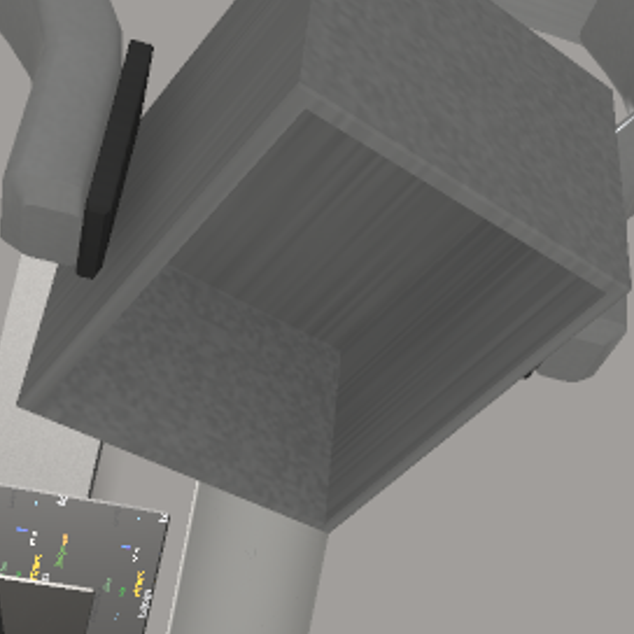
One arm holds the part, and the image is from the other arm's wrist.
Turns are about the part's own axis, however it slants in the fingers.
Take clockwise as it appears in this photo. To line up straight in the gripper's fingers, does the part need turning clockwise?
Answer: no
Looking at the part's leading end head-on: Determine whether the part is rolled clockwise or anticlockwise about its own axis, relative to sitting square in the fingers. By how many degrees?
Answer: 20 degrees clockwise
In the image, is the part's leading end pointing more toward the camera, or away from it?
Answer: toward
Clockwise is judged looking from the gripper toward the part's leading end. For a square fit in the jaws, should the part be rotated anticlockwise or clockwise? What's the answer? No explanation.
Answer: clockwise
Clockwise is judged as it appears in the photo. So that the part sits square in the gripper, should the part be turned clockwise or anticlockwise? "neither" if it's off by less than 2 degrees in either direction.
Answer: anticlockwise
